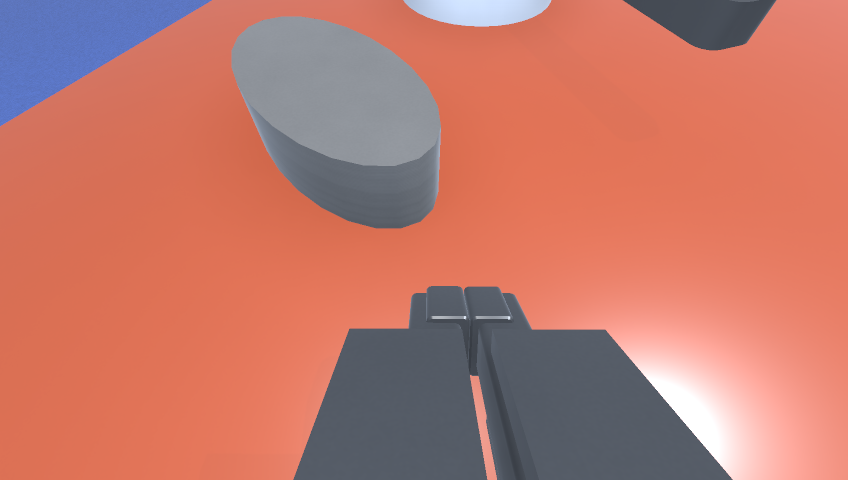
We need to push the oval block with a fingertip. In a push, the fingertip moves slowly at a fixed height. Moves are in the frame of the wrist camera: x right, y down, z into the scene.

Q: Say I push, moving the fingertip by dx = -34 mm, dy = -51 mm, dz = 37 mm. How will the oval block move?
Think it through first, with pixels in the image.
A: The push goes from (462, 312) to (361, 156).
In the image, it goes mostly up.
The center of mass is at (334, 111).
The push's line passes through the center of mass.
Pushing up, through the center of mass, slides it with almost no turn.
Answer: It slides along with almost no turn.

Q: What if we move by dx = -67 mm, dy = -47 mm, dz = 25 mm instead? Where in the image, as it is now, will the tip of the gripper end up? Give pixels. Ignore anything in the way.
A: (260, 161)

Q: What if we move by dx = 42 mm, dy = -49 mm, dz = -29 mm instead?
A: (689, 96)
